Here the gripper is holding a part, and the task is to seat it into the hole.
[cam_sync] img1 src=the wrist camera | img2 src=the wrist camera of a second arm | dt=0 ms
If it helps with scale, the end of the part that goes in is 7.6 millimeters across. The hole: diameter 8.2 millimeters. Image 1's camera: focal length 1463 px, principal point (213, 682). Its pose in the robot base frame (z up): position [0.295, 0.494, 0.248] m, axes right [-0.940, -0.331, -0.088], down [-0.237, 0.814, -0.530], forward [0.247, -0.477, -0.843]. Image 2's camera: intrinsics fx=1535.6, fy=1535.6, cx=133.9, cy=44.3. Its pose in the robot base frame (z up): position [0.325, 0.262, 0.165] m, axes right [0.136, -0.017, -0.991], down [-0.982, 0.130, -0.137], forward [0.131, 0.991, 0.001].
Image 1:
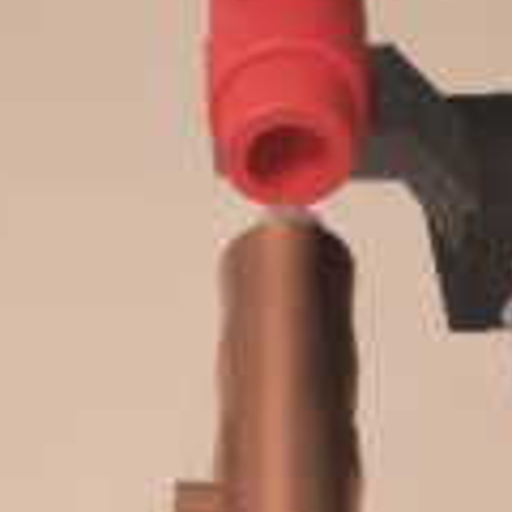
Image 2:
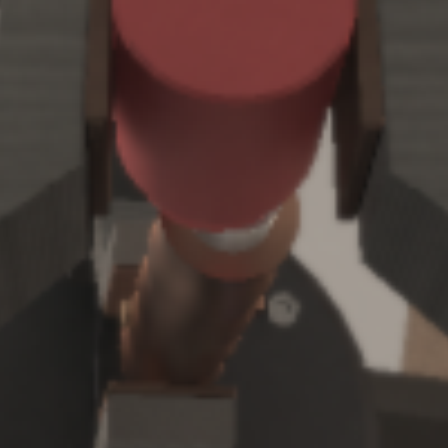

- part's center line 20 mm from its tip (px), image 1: (287, 392)
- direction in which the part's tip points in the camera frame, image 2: [0.08, -0.42, -0.90]
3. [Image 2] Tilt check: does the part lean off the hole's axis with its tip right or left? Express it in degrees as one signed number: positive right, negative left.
5
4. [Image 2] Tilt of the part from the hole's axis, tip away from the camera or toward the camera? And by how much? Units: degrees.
0°
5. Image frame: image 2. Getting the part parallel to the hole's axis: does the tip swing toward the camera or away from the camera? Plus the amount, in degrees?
0°
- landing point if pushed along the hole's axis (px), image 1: (286, 180)
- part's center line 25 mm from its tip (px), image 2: (203, 274)
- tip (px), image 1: (286, 235)
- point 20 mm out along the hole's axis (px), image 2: (204, 238)
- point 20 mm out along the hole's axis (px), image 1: (290, 322)
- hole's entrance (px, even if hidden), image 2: (213, 158)
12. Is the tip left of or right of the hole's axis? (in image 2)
right
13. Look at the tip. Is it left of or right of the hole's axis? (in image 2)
right
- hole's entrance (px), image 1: (288, 160)
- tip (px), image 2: (238, 190)
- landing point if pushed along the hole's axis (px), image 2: (244, 158)
